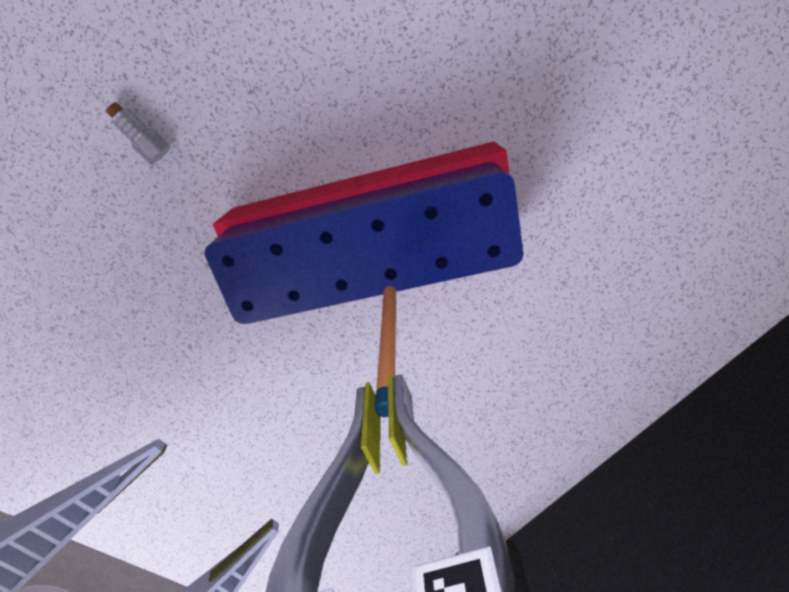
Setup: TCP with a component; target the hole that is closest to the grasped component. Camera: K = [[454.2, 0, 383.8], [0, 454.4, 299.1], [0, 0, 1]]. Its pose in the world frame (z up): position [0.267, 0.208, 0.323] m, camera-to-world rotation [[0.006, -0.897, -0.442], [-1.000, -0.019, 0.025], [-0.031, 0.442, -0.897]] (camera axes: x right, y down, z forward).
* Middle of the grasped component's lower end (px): (390, 285)
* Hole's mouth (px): (390, 274)
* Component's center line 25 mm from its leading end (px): (389, 305)
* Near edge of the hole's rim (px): (391, 268)
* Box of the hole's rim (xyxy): [384, 268, 397, 280]
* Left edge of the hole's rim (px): (384, 273)
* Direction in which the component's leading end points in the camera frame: [0.03, -0.44, 0.90]
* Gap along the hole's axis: 16.2 mm
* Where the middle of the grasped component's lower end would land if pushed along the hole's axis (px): (390, 274)
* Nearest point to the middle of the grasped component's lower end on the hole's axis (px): (390, 285)
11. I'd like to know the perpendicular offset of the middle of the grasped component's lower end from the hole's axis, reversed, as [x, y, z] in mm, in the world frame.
[0.0, 0.1, 0.0]
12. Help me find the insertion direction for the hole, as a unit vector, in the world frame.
[0.00, 0.00, -1.00]
